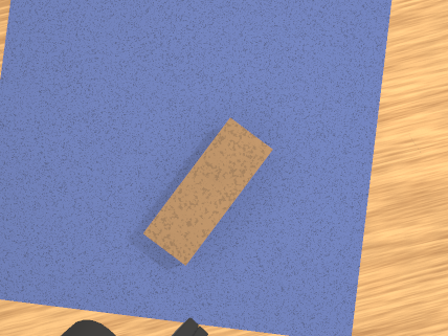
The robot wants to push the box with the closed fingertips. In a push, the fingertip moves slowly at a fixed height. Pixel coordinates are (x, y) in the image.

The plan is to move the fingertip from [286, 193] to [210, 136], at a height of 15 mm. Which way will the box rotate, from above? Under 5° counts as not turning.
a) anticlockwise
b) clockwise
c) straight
a
